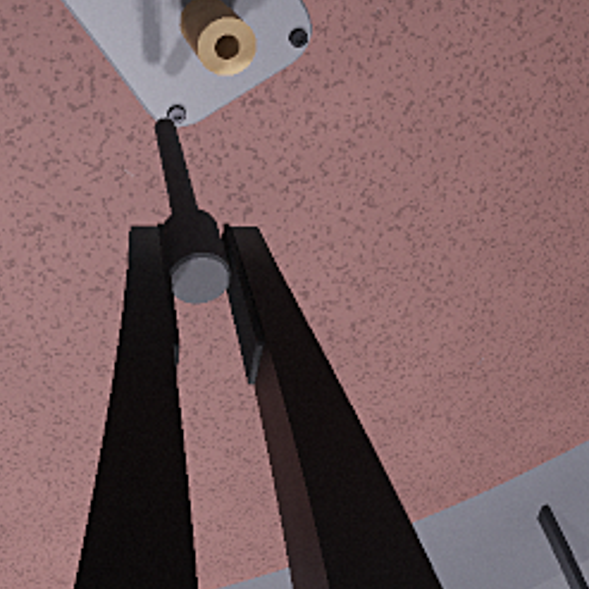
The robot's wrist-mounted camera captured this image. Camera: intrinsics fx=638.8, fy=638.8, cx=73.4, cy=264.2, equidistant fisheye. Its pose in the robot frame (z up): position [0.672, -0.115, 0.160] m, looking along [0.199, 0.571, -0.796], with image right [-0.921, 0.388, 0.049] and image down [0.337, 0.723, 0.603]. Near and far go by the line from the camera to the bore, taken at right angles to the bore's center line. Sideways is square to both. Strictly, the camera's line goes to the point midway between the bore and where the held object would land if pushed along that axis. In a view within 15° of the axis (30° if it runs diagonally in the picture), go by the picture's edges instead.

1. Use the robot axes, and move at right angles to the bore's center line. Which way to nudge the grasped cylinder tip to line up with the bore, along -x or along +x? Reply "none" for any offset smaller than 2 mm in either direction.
-x
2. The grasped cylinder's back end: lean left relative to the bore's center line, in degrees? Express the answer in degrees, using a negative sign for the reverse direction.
3
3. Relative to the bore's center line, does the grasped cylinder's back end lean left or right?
Left
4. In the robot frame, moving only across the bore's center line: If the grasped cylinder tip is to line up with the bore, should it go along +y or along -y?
-y
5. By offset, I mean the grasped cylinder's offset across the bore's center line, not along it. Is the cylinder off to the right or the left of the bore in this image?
The left
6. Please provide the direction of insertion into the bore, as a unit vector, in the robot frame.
[0.00, 0.00, -1.00]
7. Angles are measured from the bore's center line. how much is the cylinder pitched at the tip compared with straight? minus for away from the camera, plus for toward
-3°
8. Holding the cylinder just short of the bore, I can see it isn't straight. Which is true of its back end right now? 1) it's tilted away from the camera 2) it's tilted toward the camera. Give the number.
2
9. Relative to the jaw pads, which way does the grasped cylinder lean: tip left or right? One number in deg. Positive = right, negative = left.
-1
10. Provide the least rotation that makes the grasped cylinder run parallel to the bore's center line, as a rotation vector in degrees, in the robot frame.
[-3, -4, 0]
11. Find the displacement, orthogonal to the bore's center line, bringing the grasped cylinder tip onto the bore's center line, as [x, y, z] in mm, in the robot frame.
[-17.3, -11.7, 0.0]
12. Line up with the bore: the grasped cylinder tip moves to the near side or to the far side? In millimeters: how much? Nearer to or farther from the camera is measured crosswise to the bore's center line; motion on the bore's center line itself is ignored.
Near side, 8 mm
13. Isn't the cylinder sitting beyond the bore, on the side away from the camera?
Yes
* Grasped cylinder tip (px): (165, 127)
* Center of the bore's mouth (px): (227, 47)
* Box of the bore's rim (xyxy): [214, 34, 240, 59]
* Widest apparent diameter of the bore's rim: 26 px
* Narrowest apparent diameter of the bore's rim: 24 px
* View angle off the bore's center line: 24°
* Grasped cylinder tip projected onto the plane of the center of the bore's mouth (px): (164, 126)
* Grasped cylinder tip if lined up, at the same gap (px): (227, 47)
